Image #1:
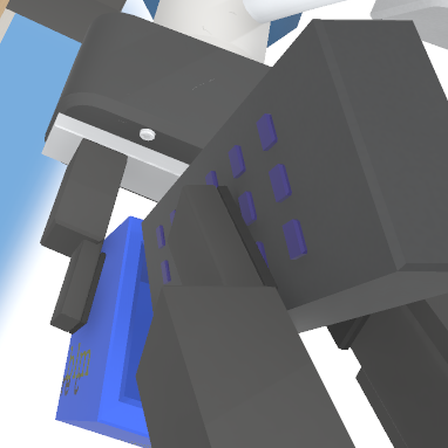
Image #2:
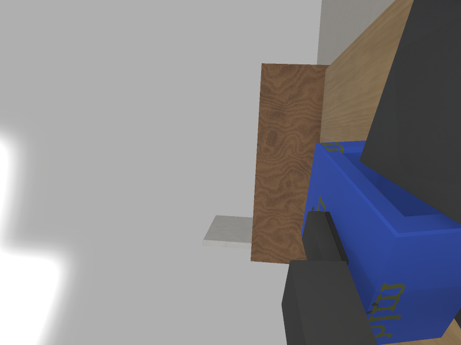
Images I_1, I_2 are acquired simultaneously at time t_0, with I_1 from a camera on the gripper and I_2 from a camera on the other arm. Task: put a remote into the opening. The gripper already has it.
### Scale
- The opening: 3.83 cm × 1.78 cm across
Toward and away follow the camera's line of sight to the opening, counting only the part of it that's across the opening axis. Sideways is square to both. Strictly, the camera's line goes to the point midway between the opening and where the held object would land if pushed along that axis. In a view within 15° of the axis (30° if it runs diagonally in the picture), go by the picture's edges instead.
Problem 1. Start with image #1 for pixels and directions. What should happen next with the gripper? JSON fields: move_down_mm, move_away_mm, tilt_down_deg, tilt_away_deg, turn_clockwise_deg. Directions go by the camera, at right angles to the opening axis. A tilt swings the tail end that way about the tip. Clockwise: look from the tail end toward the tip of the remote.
{"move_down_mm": 8.6, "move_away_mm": -5.7, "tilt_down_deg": 2, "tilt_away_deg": 4, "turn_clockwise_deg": 15}
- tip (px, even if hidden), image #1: (174, 286)
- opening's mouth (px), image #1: (170, 327)
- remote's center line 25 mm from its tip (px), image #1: (207, 264)
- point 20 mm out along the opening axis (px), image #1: (203, 316)
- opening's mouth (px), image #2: (395, 173)
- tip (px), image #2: (419, 186)
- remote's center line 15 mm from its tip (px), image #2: (442, 139)
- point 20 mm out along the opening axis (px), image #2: (415, 114)
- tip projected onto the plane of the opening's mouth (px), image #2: (417, 191)
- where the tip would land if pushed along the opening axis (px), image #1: (172, 287)
